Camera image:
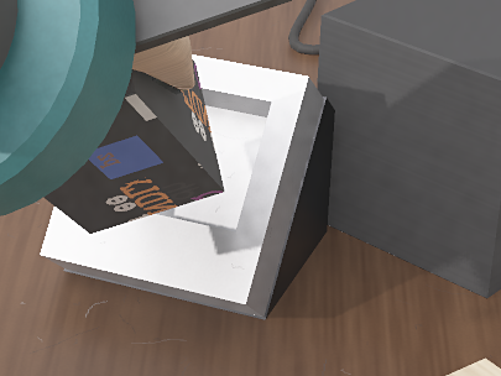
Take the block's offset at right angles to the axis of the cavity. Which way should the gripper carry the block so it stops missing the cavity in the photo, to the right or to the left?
It should carry it to the right.
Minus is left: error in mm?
-3 mm
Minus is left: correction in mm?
3 mm
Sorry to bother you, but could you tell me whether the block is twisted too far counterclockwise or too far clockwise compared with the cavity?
Counterclockwise
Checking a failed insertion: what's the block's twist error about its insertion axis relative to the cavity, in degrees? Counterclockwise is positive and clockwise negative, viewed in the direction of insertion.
30°
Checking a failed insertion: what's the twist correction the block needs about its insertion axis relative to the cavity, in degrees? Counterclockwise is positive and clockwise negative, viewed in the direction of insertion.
-30°
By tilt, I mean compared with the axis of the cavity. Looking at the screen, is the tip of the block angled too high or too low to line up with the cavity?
Too low
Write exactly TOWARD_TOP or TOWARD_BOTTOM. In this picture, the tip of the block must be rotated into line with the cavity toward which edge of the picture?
TOWARD_TOP
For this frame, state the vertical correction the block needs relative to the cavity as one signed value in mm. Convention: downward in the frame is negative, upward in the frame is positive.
+8 mm
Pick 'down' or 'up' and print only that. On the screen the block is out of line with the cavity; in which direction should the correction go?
up
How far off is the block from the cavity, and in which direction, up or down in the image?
8 mm down
